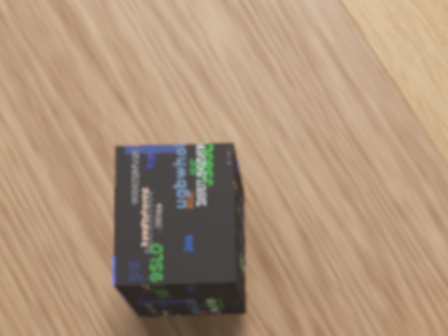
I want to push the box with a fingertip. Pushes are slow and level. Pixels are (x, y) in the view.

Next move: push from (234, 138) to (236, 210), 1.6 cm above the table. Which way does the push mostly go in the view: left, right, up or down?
down

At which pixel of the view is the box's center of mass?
(183, 234)

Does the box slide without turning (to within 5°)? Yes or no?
No
